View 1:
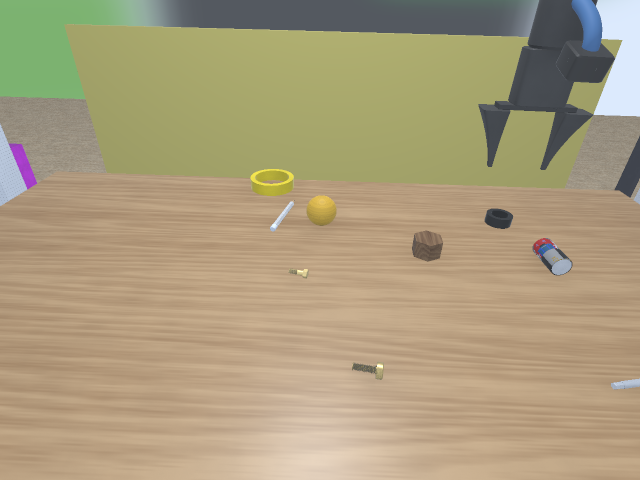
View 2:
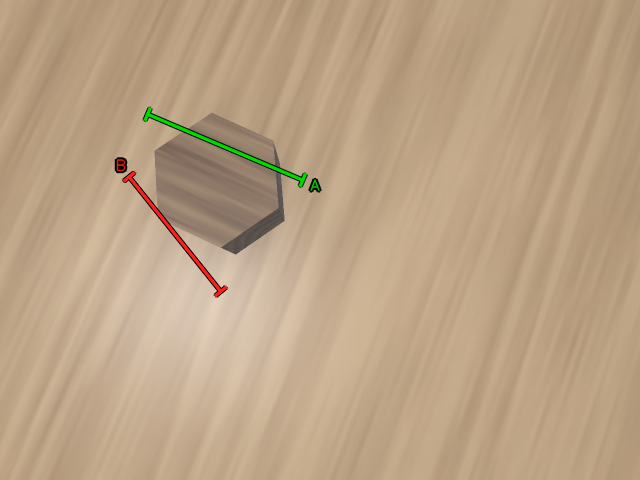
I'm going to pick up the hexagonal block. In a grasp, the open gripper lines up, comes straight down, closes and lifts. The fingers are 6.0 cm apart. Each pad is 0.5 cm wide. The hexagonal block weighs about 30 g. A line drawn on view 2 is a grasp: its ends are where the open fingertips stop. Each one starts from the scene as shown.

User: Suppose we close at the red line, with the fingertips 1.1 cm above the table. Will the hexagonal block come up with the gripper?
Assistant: No.

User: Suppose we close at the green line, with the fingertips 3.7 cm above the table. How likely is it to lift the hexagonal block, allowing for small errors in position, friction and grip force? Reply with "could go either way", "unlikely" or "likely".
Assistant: unlikely

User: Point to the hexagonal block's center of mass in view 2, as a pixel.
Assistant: [224, 188]
